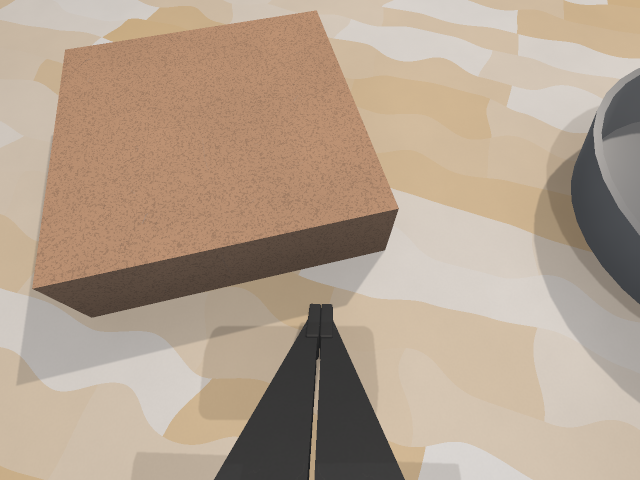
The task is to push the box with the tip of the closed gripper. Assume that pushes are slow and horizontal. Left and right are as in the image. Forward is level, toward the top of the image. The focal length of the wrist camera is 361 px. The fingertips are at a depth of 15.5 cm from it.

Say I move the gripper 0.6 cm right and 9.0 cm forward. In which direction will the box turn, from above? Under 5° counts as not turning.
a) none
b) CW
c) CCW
c

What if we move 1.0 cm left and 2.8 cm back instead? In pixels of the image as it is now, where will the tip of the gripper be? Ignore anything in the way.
(296, 383)
